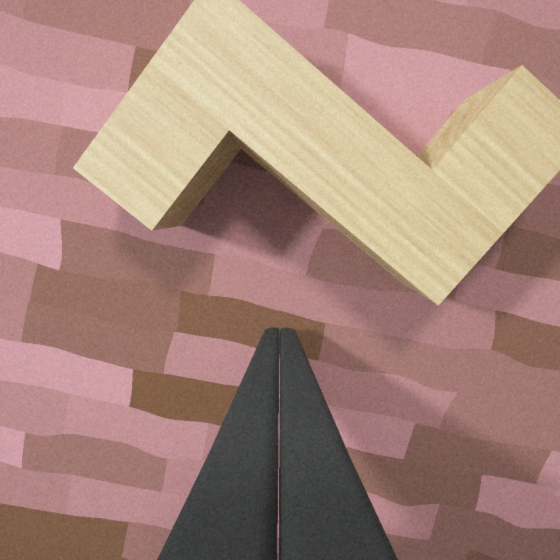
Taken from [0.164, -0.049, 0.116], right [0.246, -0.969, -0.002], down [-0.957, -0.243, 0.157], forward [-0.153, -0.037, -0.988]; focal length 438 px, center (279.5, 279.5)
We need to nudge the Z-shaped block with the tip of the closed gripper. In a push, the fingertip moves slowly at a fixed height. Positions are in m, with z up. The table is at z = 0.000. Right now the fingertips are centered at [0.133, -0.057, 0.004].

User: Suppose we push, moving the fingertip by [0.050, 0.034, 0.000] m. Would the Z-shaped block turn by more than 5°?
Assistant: Yes

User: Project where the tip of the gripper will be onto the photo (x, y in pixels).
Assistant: [193, 109]

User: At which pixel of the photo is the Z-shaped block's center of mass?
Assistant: [324, 158]

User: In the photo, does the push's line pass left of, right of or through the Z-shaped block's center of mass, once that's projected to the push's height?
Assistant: Left of it

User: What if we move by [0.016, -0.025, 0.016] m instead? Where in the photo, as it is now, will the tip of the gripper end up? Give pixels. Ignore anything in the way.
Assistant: [403, 315]

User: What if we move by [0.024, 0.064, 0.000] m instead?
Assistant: [55, 184]
